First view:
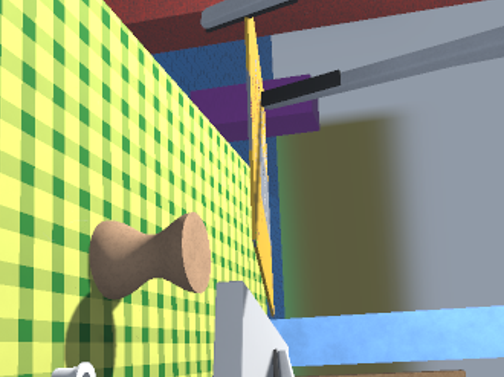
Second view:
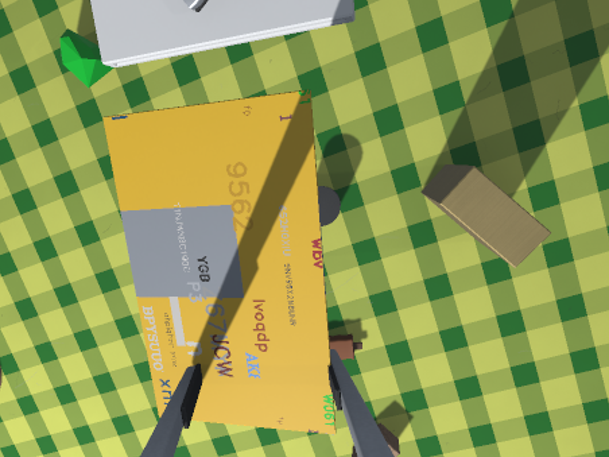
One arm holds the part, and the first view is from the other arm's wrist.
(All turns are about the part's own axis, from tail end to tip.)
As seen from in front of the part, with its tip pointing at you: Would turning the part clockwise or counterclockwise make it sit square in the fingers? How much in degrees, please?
20° counterclockwise
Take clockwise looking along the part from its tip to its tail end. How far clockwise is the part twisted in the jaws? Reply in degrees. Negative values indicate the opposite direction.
+20
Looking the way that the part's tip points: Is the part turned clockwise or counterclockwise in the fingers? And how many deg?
20° counterclockwise
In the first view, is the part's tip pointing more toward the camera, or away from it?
Toward
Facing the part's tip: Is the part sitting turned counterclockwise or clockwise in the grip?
Clockwise
